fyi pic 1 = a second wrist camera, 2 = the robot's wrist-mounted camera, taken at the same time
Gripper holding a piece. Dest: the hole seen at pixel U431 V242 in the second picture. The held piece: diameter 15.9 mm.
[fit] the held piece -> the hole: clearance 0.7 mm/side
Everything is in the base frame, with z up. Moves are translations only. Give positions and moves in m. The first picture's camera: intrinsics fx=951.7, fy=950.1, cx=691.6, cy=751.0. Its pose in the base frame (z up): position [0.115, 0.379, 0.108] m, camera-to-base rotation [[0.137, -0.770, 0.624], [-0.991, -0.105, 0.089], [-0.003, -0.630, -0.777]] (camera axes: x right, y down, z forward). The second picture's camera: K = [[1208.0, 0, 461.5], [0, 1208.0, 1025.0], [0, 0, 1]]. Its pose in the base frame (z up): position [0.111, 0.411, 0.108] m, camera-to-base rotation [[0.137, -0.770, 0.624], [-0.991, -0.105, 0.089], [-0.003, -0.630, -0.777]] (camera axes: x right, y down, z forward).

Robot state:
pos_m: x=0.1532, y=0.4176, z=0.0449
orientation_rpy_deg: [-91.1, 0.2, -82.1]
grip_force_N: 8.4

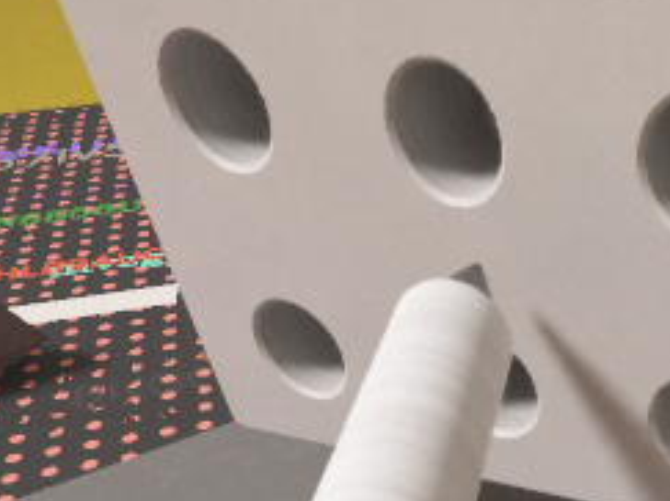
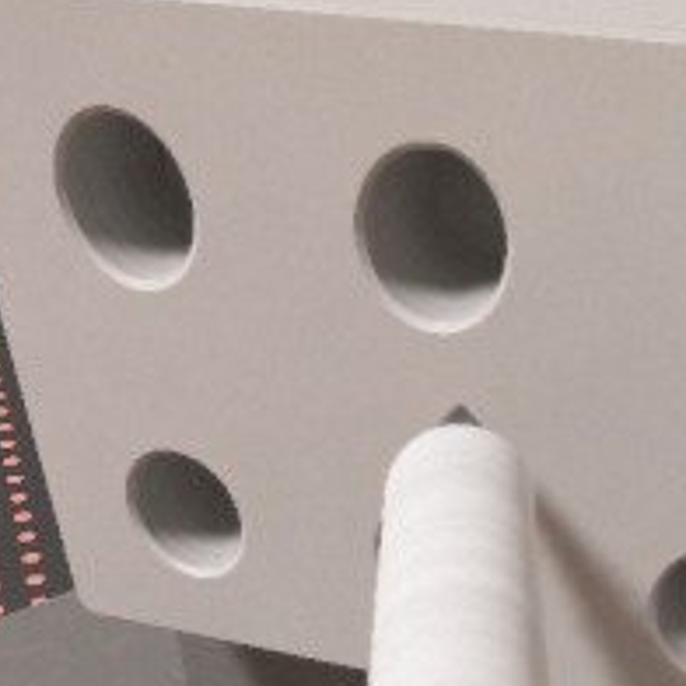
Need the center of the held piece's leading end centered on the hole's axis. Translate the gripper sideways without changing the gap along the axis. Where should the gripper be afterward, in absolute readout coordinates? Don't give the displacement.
x=0.1543, y=0.4230, z=0.0601
